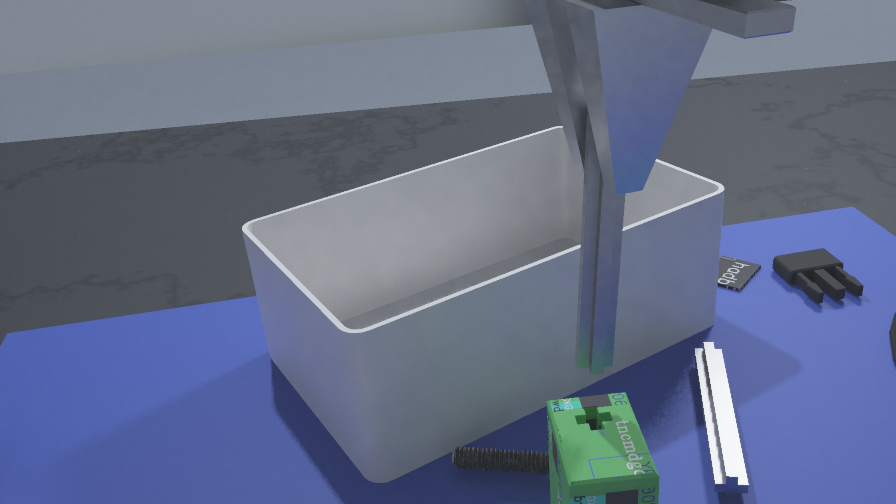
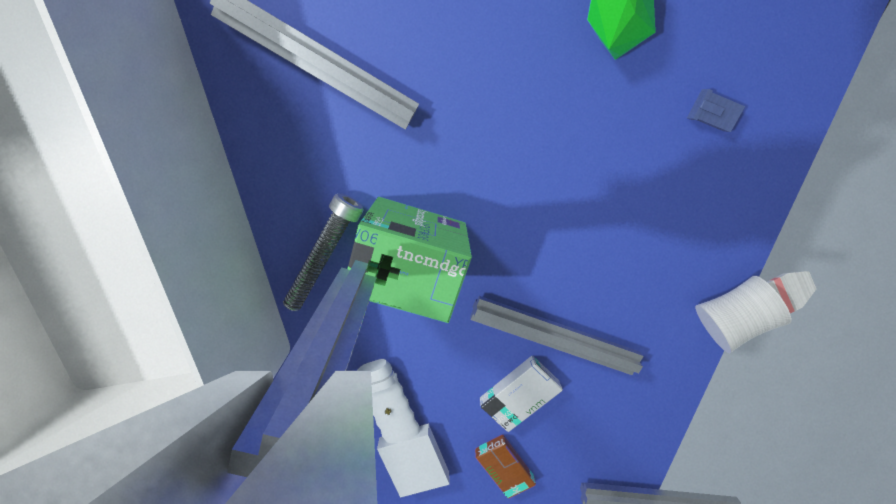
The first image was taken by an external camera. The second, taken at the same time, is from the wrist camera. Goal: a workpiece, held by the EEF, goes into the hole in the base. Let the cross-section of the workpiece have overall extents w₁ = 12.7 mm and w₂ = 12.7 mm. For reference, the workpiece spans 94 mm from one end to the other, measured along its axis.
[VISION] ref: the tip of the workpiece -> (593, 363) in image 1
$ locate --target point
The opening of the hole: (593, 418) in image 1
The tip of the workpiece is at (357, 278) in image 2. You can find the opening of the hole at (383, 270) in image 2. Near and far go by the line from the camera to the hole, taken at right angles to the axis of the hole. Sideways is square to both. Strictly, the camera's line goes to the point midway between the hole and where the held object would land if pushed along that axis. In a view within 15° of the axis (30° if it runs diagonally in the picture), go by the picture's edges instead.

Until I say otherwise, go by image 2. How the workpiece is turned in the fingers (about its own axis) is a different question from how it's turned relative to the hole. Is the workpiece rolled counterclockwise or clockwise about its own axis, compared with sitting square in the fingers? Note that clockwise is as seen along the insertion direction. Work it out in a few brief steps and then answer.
Across its tip, its midline runs from (340, 273) to (374, 283)
Square in the fingers, that would run from (339, 278) to (375, 278)
So it's rolled about 17° clockwise
So: Clockwise
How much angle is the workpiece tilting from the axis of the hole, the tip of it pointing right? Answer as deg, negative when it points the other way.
-1
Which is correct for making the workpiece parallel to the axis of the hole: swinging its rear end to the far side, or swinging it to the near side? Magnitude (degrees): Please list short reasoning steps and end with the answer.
If it were straight, the workpiece would be seen about 24° from end-on
It's seen about 21° from end-on
Its rear end leans 24 - 21 = 3° to the near side, so its tip points to the far side
So: Far side, 3°
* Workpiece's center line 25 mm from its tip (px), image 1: (597, 305)
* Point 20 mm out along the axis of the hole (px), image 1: (593, 373)
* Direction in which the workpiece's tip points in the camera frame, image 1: [0.03, 0.88, 0.48]
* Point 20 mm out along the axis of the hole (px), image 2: (376, 290)
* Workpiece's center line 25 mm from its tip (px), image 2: (345, 304)
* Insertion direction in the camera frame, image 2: [0.01, -0.32, 0.95]
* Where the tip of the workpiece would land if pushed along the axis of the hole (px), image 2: (365, 261)
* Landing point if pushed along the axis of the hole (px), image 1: (593, 404)
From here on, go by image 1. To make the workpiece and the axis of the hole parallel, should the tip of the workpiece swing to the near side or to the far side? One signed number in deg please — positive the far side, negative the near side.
0
